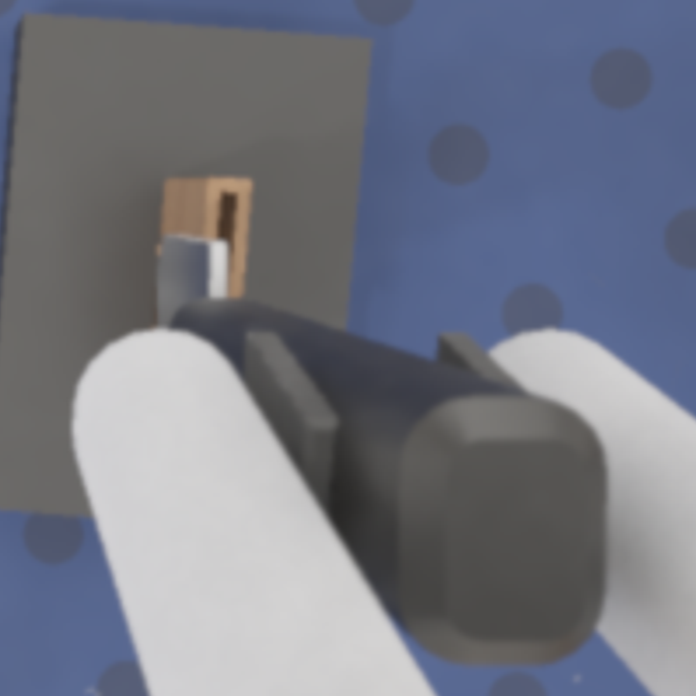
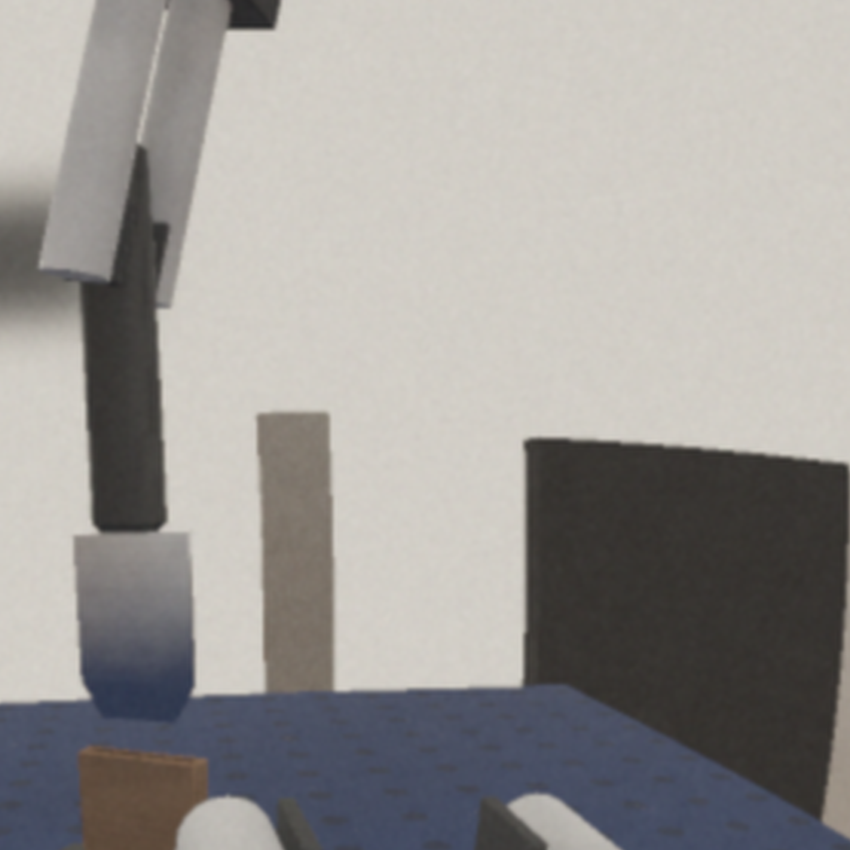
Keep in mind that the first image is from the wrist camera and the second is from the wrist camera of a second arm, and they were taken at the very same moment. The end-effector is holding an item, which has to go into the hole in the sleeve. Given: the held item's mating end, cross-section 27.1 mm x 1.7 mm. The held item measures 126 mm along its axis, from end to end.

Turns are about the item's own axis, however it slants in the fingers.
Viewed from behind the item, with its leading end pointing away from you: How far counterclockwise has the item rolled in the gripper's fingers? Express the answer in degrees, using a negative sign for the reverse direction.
0
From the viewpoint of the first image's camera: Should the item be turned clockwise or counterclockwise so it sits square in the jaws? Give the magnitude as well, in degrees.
0 deg
